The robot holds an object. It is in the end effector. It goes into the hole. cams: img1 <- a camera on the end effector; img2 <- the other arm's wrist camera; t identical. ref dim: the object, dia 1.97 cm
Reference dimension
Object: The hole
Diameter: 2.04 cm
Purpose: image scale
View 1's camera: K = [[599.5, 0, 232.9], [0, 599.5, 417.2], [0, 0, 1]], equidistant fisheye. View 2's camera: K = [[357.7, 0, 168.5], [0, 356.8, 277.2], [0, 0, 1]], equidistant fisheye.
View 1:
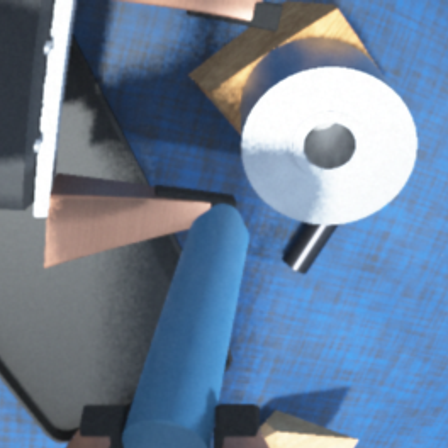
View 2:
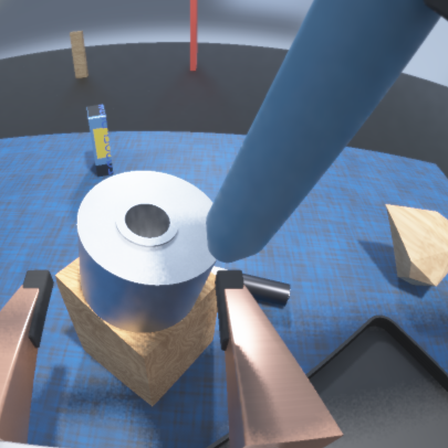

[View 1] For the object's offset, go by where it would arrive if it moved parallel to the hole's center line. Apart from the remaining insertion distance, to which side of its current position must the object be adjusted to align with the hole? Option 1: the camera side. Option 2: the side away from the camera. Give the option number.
1

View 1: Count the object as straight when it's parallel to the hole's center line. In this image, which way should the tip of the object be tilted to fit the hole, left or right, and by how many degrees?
Left, 7 degrees

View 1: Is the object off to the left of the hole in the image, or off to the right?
It's off to the left.

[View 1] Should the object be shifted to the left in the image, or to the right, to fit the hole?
It should be shifted to the right.
